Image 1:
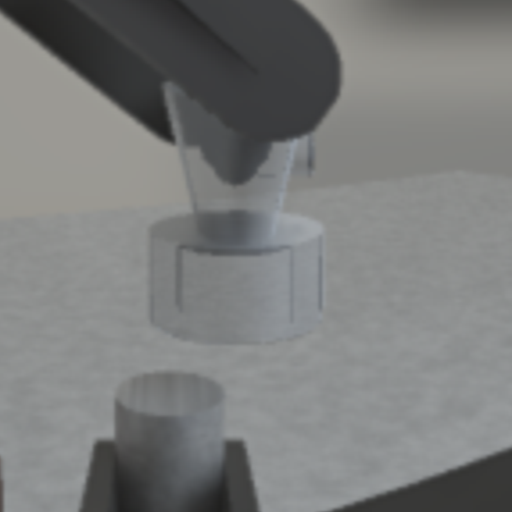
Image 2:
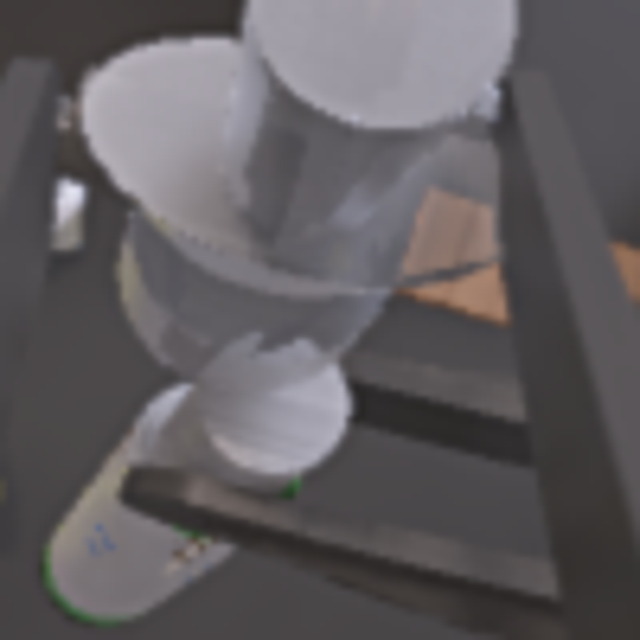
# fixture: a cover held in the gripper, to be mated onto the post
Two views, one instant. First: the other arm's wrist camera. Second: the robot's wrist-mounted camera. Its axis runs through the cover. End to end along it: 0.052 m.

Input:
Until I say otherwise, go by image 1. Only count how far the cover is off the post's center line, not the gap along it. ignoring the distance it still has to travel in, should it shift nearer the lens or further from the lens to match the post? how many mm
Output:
nearer the lens, 6 mm
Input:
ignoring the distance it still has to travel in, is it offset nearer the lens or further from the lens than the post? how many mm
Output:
further from the lens, 6 mm
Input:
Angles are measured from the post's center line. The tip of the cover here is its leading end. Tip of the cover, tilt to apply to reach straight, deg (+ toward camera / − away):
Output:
-2°
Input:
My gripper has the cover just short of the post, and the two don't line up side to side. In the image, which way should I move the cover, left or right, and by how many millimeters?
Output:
Left, 7 mm
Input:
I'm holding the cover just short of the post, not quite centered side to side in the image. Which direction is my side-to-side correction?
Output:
Leftward.
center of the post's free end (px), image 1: (169, 392)
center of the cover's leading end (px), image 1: (235, 318)
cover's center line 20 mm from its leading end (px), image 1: (235, 147)
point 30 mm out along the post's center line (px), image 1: (169, 128)
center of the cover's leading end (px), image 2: (245, 276)
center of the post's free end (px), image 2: (273, 402)
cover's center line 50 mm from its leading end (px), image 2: (377, 20)
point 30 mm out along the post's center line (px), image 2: (366, 306)
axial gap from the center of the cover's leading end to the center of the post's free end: 7 mm
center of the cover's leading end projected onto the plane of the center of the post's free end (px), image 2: (230, 298)
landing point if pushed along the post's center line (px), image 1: (234, 371)
